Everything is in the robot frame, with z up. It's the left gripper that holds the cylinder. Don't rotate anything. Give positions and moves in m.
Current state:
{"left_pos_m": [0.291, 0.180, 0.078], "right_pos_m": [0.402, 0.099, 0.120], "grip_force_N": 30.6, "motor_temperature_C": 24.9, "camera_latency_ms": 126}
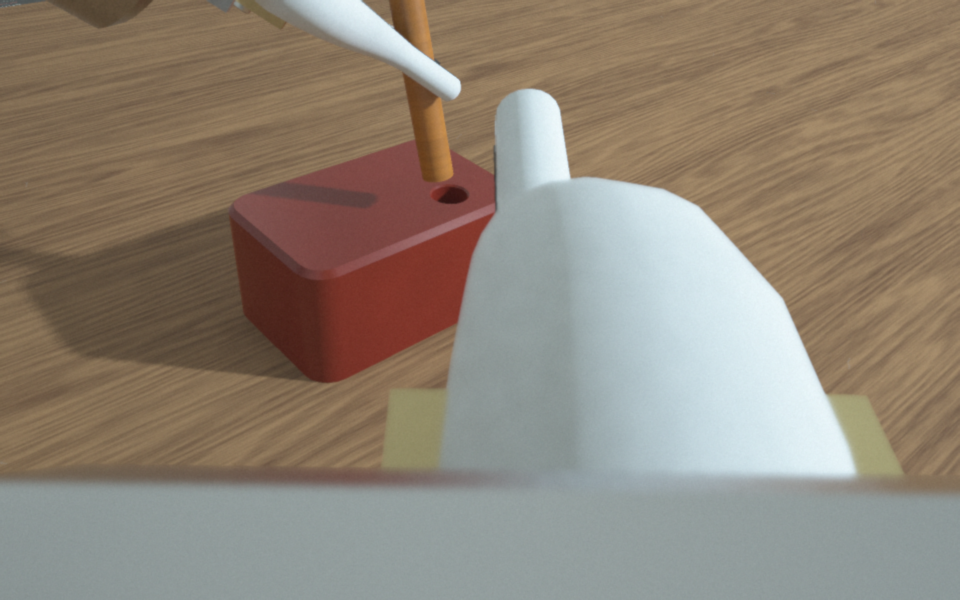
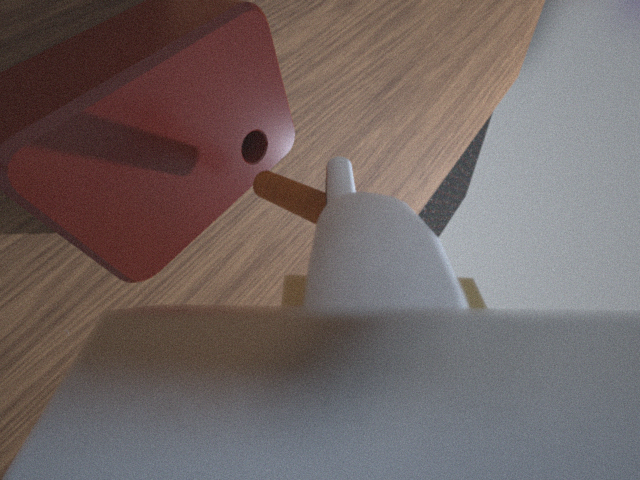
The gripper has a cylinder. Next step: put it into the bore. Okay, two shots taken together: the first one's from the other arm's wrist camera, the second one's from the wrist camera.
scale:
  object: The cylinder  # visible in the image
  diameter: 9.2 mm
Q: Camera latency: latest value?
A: 126 ms

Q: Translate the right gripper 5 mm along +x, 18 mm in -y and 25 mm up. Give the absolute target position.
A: [0.407, 0.081, 0.145]
